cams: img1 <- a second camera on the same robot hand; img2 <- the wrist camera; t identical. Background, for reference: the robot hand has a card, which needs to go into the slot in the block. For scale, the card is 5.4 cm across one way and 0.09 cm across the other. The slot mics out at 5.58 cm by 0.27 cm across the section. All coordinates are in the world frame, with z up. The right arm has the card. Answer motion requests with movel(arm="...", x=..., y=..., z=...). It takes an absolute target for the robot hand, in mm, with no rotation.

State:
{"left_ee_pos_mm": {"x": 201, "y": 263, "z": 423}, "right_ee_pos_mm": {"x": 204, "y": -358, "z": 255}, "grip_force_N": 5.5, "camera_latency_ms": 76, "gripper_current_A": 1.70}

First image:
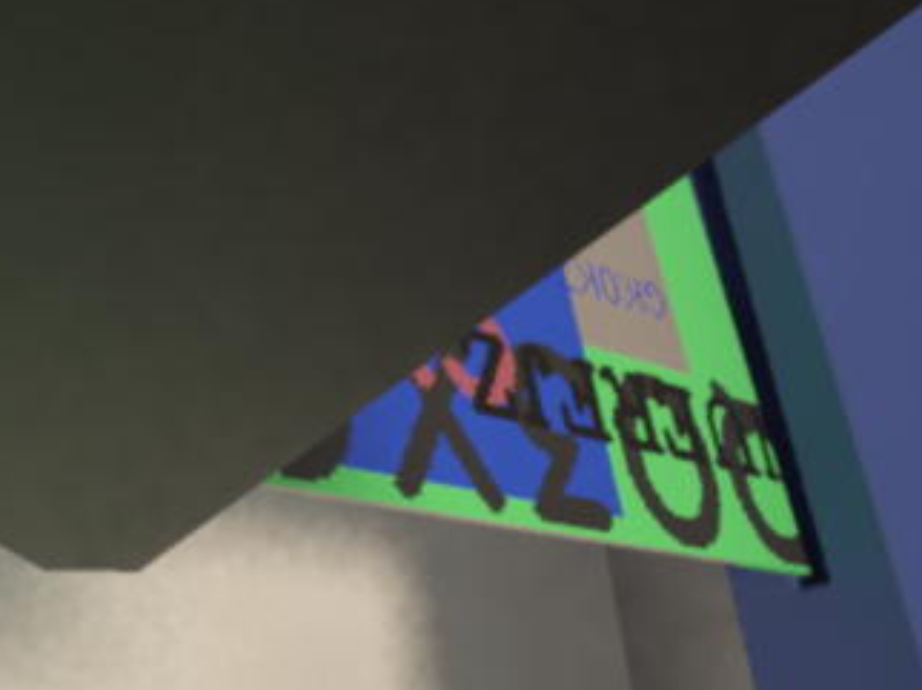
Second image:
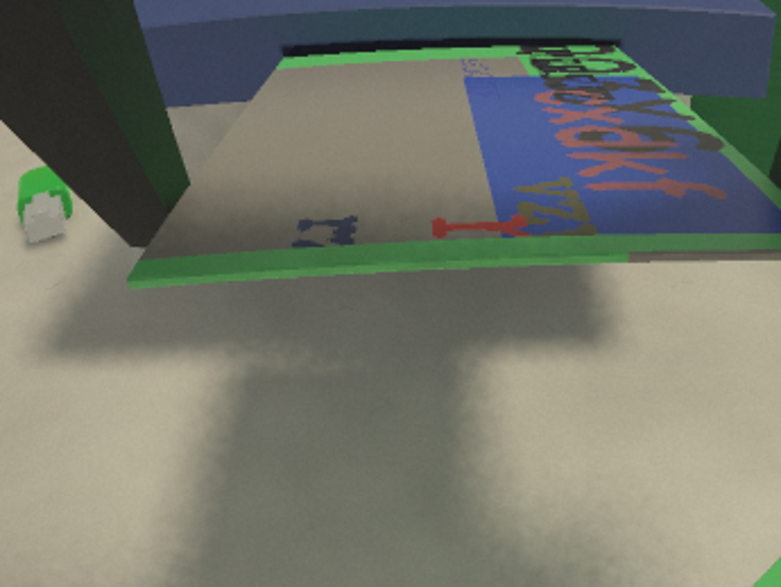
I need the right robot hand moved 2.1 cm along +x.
movel(arm="right", x=225, y=-358, z=255)
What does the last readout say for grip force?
5.5 N
